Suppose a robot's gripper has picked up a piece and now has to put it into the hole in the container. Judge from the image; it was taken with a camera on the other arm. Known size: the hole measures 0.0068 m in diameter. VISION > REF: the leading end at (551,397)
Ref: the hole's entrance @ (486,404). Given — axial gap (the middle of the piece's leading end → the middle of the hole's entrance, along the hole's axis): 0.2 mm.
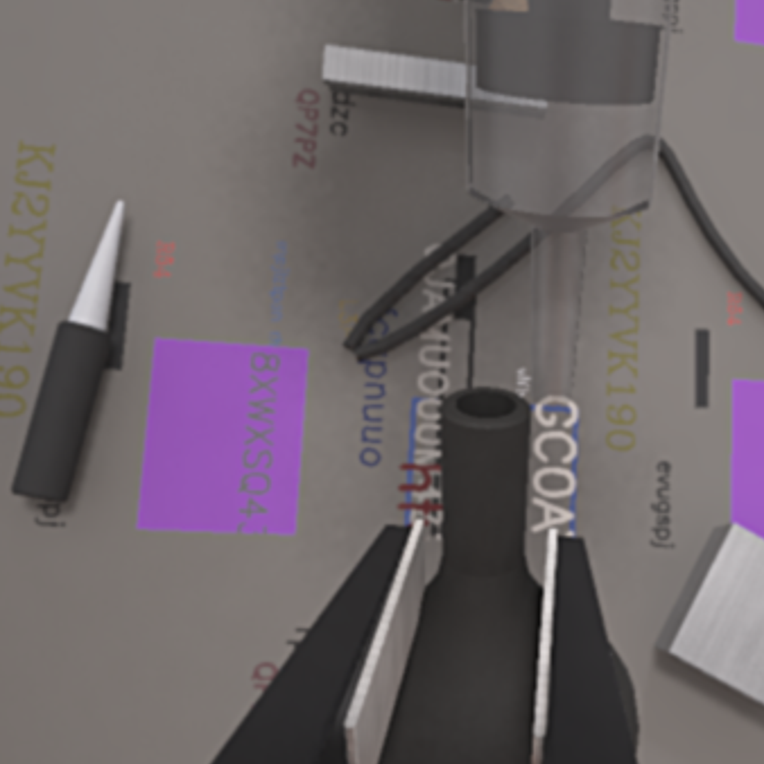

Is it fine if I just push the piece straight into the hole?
No. Shift the piece 7.3 mm left and 2.3 mm to the near side. Then guide it straight in.
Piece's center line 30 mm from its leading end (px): (564,106)
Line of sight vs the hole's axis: 64.2°
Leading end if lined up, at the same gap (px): (486,402)
